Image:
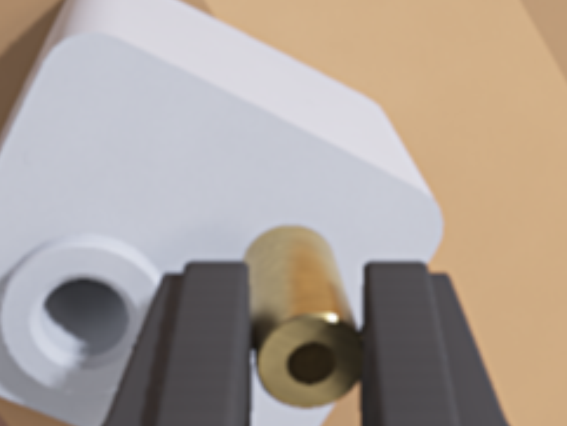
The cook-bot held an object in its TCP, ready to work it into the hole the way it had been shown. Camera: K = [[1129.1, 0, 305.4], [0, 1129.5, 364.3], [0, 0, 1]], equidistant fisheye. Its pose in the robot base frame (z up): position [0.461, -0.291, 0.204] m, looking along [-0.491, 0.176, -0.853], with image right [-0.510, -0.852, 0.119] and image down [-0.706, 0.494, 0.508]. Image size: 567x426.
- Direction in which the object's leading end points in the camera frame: [-0.12, -0.51, 0.85]

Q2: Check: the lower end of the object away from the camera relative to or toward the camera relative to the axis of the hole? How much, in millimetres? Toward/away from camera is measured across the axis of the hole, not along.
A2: Toward, 10.1 mm
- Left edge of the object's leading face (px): (240, 270)
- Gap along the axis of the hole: 8.5 mm

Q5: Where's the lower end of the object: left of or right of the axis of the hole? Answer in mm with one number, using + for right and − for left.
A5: +24.3

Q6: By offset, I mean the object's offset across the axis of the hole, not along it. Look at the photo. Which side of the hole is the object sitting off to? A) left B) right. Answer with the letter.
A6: B
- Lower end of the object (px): (288, 268)

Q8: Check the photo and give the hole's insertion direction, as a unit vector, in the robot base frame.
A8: [0.00, 0.00, -1.00]

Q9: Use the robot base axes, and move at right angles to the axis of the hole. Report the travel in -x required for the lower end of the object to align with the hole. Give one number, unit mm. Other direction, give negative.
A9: -4.0
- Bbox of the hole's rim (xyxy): [39, 282, 128, 361]
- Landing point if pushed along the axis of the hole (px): (281, 237)

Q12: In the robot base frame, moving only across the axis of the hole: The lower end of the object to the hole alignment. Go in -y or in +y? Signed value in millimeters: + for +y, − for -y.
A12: +26.0
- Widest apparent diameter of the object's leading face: 96 px
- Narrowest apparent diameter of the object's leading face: 85 px
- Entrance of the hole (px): (84, 322)
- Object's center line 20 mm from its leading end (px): (309, 357)
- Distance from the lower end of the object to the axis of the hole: 26.3 mm
